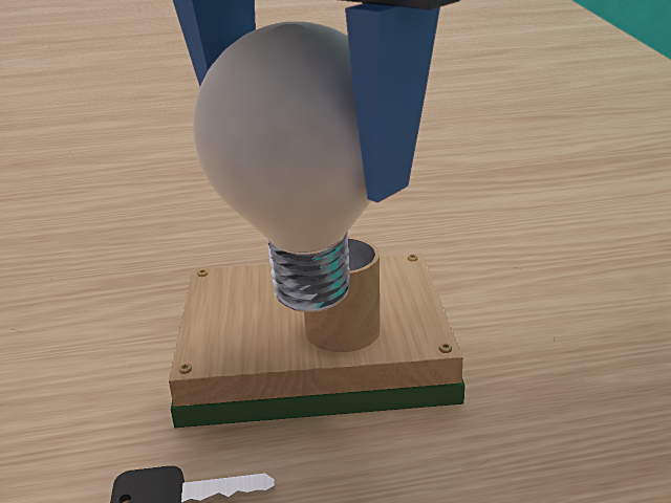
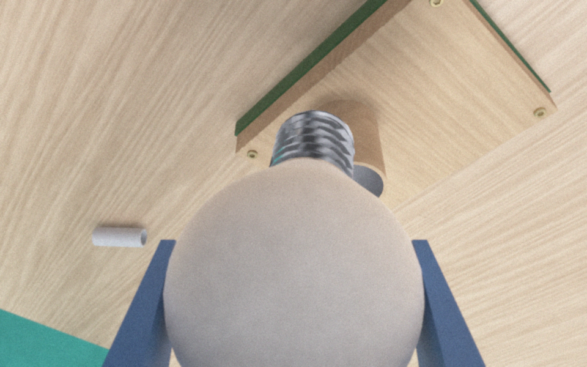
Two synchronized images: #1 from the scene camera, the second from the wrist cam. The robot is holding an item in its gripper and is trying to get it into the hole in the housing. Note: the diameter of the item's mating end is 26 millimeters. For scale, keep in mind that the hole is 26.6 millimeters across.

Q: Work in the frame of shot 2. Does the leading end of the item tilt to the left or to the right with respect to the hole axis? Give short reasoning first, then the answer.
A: Leading end at (315, 141)
50 mm back along its center line: (298, 259)
If it were straight, that would be at (321, 276)
The difference has a component of 20.1 px to the left
At about 3.97 px/mm, that's 20.1 / 3.97 = 5.1 mm
Its back end leans asin(5.1 / 50) = 6° that way, so its leading end points to the right
Answer: right

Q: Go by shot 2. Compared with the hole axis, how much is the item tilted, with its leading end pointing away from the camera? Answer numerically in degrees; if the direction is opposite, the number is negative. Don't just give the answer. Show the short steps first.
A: If it were straight, the item would be seen about 44° from end-on
It's seen about 36° from end-on
Its back end leans 44 - 36 = 8° nearer to the camera, so its leading end points further from the camera
Answer: 8

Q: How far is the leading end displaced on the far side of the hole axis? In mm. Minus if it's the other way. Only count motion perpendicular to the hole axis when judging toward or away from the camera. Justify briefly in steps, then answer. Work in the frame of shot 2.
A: Shot 2: leading end at (315, 141), hole at (347, 189)
Shot 1: leading end at (312, 288), hole at (339, 254)
Let g be the gap along the axis, d the offset away from shot 2's camera, and s the offset to the right in shot 2
s ≈ -10.0 mm
In shot 2 it looks -16.4 mm out along the axis: 0.76 g + 0.65 d + 0.02 s = -16.4
In shot 1 it looks -9.7 mm across the axis (right is positive): 0.61 d - 0.79 s = -9.7
Solving: g = 3.4 mm, d = -28.9 mm
Answer: -28.9
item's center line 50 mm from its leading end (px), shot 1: (300, 159)
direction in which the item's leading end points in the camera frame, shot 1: [0.05, 0.78, 0.62]
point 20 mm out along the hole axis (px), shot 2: (352, 233)
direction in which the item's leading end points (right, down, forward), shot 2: [0.12, -0.65, 0.75]
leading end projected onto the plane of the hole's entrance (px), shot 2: (315, 135)
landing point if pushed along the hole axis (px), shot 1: (312, 296)
